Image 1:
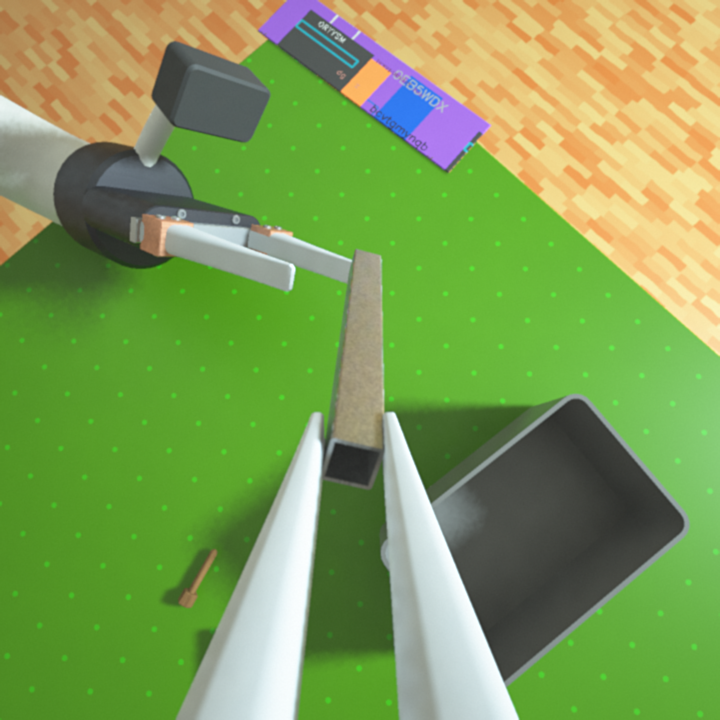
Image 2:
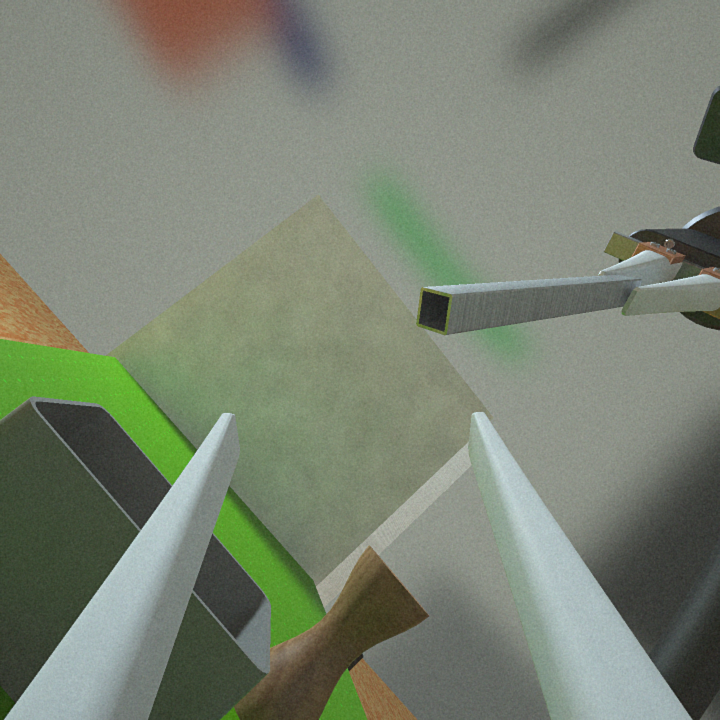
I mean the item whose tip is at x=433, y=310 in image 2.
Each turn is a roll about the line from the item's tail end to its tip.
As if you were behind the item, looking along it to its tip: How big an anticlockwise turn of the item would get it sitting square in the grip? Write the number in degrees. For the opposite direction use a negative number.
15
